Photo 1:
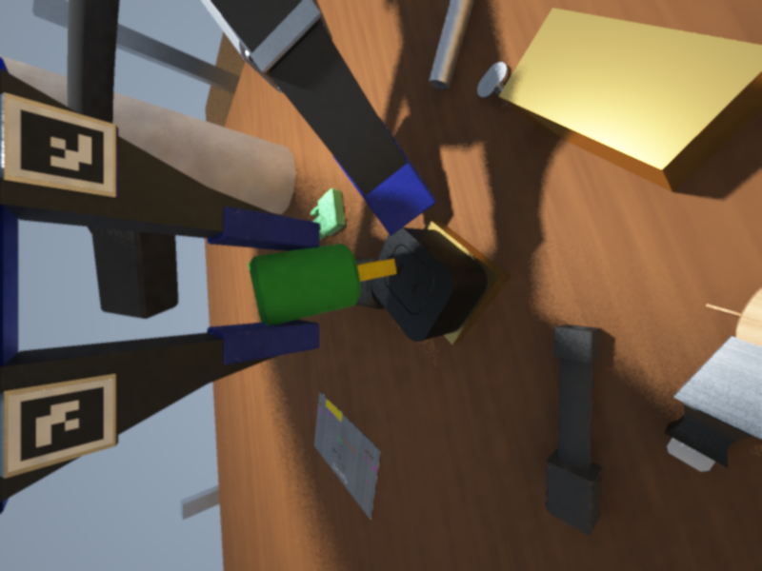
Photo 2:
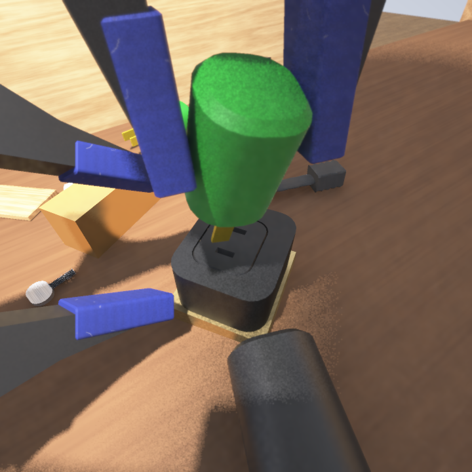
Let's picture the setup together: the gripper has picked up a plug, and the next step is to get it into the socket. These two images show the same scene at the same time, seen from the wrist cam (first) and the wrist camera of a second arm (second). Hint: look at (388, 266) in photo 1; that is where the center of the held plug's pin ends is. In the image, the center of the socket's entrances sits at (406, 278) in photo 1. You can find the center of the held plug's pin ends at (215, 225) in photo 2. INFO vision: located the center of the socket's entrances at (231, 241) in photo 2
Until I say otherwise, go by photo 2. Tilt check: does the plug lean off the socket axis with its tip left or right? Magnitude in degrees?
left, 10.6°
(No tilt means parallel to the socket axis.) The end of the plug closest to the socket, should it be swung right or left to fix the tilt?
It should be swung right.
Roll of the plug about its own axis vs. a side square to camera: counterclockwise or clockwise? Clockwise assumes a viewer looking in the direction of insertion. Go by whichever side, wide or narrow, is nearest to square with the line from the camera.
counterclockwise
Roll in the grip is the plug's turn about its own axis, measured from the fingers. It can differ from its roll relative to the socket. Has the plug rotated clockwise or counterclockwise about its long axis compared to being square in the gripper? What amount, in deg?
clockwise, 2.1°
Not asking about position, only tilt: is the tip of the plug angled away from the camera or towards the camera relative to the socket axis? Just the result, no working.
away
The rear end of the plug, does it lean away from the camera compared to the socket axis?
no
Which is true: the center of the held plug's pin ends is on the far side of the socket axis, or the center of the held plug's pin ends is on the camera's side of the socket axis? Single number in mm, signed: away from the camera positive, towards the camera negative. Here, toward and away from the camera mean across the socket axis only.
-1.5
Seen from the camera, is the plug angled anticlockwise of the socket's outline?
Yes
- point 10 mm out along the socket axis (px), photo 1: (390, 280)
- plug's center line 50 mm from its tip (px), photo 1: (267, 289)
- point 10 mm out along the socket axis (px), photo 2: (231, 223)
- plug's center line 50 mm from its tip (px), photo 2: (250, 103)
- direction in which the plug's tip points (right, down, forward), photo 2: [-0.21, 0.50, 0.84]
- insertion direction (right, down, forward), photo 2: [-0.02, 0.67, 0.74]
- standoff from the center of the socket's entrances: 10.3 mm
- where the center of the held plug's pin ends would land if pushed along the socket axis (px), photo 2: (216, 244)
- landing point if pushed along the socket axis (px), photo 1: (406, 265)
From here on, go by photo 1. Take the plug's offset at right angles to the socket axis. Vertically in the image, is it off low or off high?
High
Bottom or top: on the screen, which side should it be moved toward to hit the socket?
bottom
